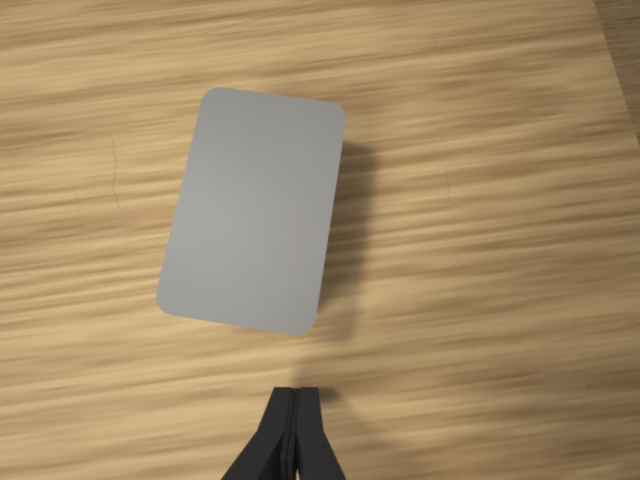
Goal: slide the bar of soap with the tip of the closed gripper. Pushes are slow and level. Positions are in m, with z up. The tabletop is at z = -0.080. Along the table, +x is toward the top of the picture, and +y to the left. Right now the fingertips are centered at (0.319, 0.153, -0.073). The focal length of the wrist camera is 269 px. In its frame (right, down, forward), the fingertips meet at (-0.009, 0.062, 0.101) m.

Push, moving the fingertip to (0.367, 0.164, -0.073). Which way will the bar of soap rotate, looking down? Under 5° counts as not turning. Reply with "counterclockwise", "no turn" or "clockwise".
no turn

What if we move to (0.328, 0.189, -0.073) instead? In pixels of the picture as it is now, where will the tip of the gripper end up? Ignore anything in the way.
(202, 378)

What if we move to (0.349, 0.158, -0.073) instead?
(282, 320)
